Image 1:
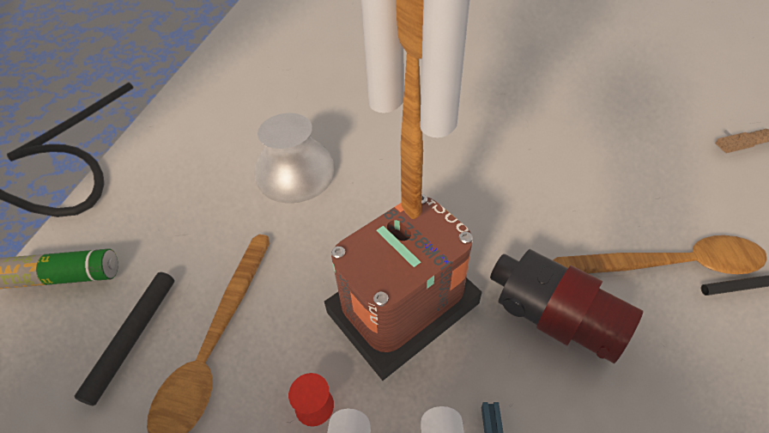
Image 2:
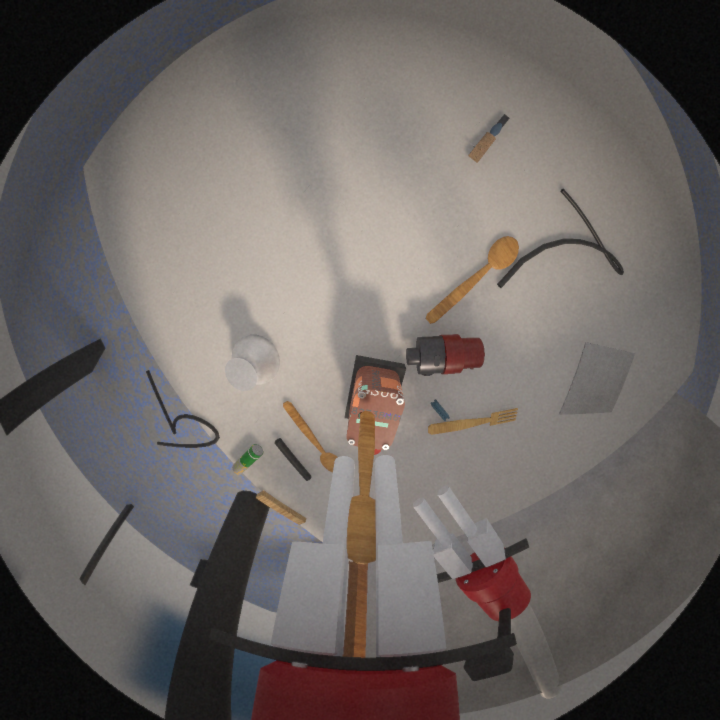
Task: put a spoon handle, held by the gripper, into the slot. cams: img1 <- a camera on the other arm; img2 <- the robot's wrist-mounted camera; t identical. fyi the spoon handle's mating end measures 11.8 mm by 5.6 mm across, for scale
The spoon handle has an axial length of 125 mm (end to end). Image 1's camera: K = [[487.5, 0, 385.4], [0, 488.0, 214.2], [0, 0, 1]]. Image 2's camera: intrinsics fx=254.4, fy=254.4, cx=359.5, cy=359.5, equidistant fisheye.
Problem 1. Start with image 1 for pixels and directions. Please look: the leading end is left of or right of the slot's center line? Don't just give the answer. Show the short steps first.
Leading end at [411, 214], slot at [398, 230]
Gap along the axis ≈ 6.0 mm
Pushed straight in, it lands at [410, 222]
Its miss has a component of 12.1 px right
Scale that way ≈ 2.07 px/mm
Offset = 12.1 / 2.07 = 5.8 mm
Answer: right
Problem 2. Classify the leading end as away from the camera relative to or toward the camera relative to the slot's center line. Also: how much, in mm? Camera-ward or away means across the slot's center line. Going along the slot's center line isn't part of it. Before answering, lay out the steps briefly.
Image 1: leading end at [411, 214], slot at [398, 230]
Image 2: leading end at [367, 412], slot at [366, 416]
Let g be the gap along the axis, d the offset away from image 1's camera, and s the offset to the right in image 1
s ≈ 5.9 mm
In image 1 it looks 7.7 mm out along the axis: 0.62 g + 0.79 d - 0.02 s = 7.7
In image 2 it looks -2.8 mm out along the axis: 0.58 g - 0.62 d - 0.53 s = -2.8
Solving: g = 6.1 mm, d = 5.1 mm
Answer: away, 5.1 mm
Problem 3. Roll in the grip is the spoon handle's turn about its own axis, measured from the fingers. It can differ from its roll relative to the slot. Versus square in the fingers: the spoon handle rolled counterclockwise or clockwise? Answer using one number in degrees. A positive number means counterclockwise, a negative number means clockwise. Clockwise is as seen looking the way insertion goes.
-16
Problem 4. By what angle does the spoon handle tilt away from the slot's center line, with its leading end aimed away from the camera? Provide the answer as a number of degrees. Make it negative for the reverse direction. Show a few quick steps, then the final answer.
Leading end at [411, 214]
50 mm back along its center line: [411, 132]
If it were straight, that would be at [411, 133]
The difference has a component of 1.4 px away from the camera
At about 1.65 px/mm, that's 1.4 / 1.65 = 0.8 mm
Its rear end leans asin(0.8 / 50) = 1° that way, so its leading end points toward the camera
Answer: -1
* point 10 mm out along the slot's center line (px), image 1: [398, 217]
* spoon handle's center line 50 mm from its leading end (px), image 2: [366, 455]
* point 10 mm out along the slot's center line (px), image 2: [365, 423]
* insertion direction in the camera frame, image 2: [0.03, -0.39, 0.92]
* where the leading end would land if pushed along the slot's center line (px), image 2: [367, 408]
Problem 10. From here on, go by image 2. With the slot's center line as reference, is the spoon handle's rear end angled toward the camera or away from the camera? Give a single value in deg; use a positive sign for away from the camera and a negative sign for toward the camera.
-1
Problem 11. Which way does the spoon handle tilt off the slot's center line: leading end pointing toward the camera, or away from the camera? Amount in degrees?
away, 1°
